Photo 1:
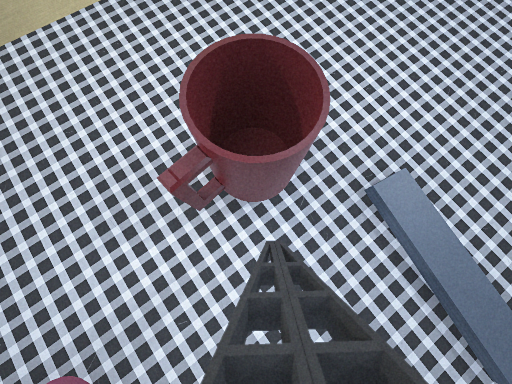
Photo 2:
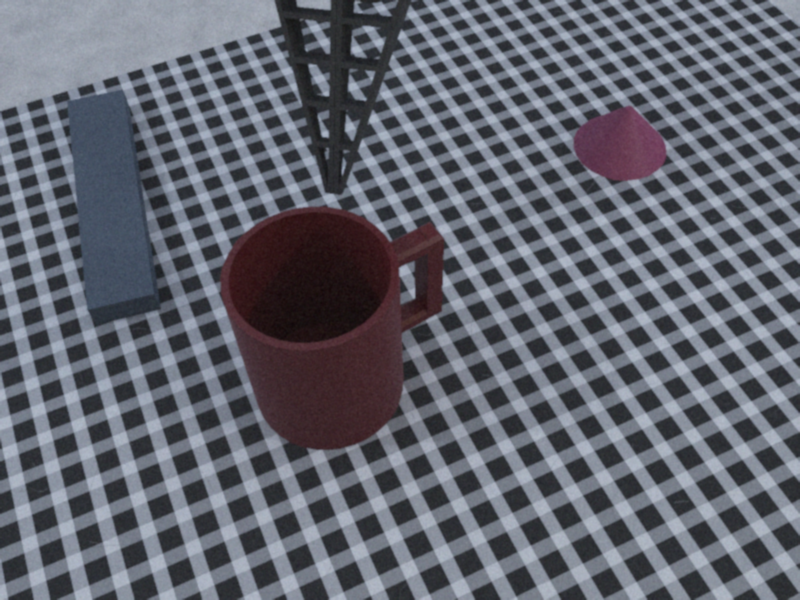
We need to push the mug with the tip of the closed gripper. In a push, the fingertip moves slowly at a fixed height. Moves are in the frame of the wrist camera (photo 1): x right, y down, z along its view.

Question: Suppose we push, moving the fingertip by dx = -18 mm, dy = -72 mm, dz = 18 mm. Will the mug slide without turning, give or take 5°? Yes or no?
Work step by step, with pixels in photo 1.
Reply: The push goes from (273, 244) to (244, 128).
In photo 1, it goes mostly up.
The center of mass is at (248, 147). Projected to the push's height, it's at (247, 132).
The push's line passes through the center of mass.
Pushing up, through the center of mass, slides it with almost no turn.
Answer: Yes
